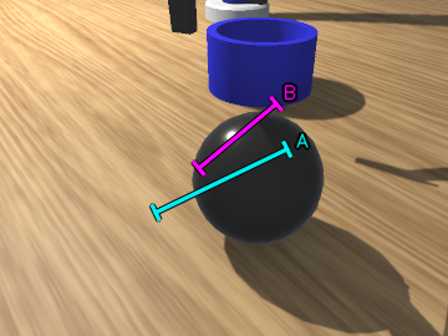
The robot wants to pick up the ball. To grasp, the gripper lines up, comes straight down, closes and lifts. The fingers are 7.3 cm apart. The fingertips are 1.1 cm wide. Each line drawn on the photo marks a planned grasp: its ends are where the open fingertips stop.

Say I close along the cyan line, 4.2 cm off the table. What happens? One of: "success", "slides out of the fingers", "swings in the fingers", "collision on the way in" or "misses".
collision on the way in
